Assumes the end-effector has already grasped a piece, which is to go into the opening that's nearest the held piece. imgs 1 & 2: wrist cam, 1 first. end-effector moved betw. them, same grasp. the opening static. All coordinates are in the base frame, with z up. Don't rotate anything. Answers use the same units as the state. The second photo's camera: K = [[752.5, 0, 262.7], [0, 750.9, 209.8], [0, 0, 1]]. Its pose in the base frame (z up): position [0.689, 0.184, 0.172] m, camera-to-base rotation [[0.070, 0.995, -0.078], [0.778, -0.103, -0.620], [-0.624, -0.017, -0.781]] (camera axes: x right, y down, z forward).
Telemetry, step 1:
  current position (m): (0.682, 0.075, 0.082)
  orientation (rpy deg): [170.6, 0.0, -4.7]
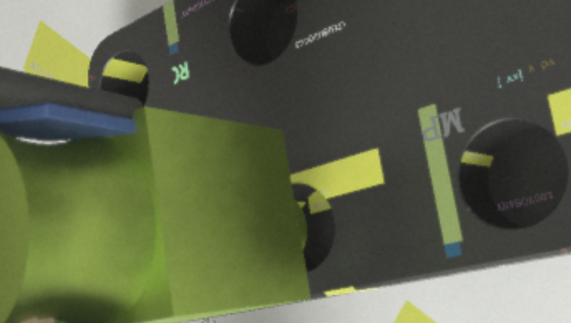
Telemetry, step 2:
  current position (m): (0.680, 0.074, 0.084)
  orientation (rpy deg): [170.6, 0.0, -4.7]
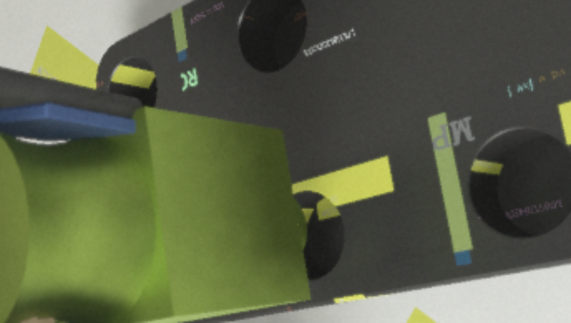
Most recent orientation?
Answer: [170.6, 0.0, -4.7]
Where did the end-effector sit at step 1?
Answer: (0.682, 0.075, 0.082)
